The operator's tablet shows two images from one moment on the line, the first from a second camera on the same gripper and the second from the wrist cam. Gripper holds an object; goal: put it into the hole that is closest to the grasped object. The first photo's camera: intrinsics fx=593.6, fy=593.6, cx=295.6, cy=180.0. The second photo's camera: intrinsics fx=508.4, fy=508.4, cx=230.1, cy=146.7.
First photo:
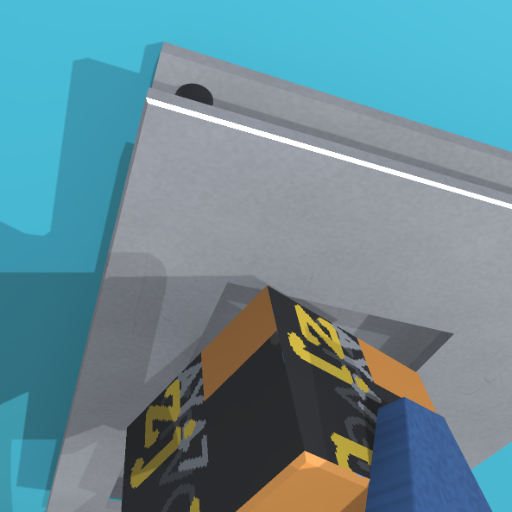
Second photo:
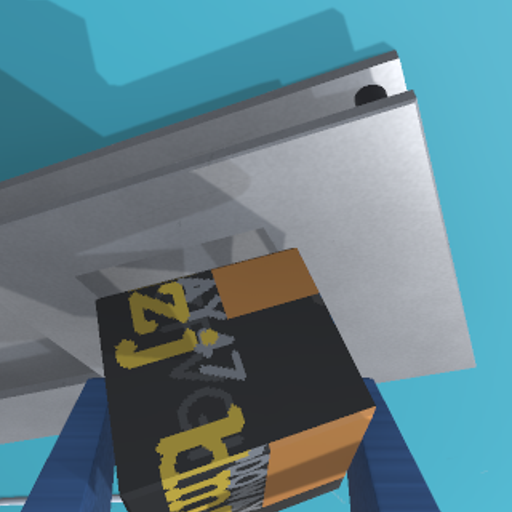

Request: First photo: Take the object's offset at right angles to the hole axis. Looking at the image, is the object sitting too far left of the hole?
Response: Yes

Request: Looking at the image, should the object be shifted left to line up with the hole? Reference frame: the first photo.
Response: No

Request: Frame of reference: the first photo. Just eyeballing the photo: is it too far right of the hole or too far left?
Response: It's too far left.

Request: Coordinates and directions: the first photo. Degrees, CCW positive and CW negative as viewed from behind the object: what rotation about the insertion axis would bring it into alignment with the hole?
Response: 23°

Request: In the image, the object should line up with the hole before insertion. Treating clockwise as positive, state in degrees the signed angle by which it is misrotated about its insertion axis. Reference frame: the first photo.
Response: +23°

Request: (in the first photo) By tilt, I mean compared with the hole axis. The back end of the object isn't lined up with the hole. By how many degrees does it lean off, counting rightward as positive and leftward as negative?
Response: +11°

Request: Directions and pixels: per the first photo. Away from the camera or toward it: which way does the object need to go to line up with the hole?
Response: away

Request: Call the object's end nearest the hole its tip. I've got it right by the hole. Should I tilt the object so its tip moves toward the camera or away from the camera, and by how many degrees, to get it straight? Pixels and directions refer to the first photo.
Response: Tip toward the camera, 14°

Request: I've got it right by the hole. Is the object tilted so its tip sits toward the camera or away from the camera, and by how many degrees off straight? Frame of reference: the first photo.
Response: Tip away from the camera, 14°

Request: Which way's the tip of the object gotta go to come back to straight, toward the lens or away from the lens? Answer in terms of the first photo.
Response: Toward
